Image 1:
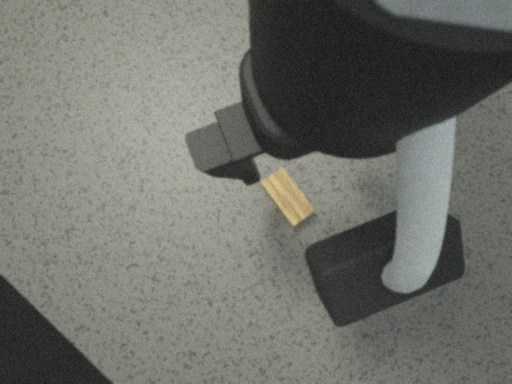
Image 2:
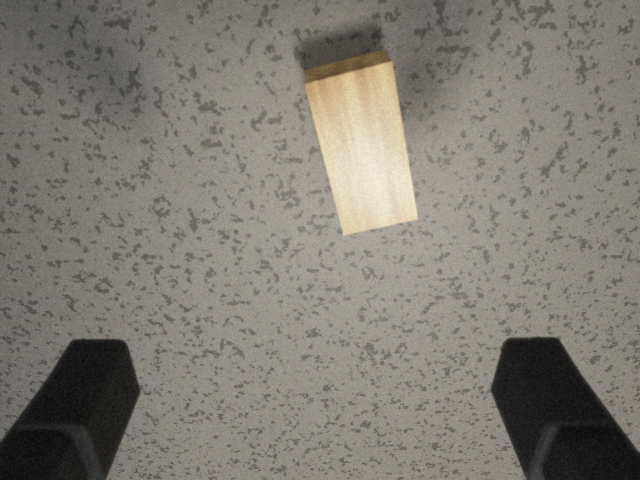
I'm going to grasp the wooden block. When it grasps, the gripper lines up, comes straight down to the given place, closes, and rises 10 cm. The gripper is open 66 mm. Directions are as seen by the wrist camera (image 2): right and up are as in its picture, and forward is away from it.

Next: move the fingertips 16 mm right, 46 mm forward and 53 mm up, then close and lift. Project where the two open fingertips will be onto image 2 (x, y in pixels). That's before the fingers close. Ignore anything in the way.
[257, 133] and [493, 133]

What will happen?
It's held firmly, and lifts cleanly.

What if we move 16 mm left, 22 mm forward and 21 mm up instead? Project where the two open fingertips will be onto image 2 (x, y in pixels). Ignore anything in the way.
[101, 249] and [390, 248]

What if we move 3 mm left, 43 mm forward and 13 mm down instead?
[184, 374] and [425, 373]

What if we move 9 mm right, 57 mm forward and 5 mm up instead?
[239, 299] and [456, 298]
